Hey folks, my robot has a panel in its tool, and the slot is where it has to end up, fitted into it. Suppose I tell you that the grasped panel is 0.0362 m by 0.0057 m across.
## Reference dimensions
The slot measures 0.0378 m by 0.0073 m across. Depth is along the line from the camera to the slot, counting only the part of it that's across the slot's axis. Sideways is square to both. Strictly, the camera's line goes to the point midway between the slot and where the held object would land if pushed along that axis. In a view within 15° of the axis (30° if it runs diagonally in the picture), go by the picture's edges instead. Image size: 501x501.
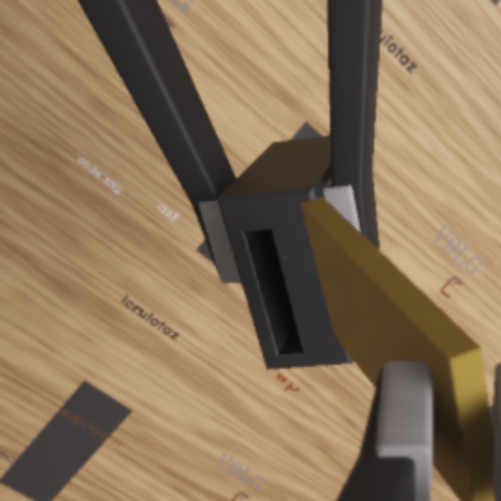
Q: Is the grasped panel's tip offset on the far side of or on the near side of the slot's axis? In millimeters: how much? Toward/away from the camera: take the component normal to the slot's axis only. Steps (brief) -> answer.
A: Tip at (328, 269), slot at (274, 295)
Gap along the axis ≈ 20.1 mm
Pushed straight in, it lands at (344, 239)
Its miss has a component of 84.3 px to the near side
Scale that way ≈ 3.25 px/mm
Offset = 84.3 / 3.25 = 25.9 mm
Answer: near side, 25.9 mm

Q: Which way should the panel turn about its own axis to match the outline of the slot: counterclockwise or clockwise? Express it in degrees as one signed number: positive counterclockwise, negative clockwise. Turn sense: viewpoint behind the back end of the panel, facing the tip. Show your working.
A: Across its tip, its midline runs from (318, 273) to (339, 265)
Matched to the slot, that would run from (317, 272) to (339, 265)
So it's rolled about 1° counterclockwise
Answer: -1

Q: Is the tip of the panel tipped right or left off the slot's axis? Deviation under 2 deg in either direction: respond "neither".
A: left

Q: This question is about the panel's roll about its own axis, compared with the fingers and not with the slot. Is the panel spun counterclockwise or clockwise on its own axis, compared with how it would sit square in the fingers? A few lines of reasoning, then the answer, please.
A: Across its tip, its midline runs from (318, 273) to (339, 265)
Square in the fingers, that would run from (317, 271) to (339, 267)
So it's rolled about 10° counterclockwise
Answer: counterclockwise
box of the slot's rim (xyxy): [244, 230, 302, 355]
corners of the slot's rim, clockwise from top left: (244, 233), (270, 230), (302, 353), (278, 355)
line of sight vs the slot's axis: 30 deg
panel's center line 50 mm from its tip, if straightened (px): (275, 373)
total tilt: 30 deg
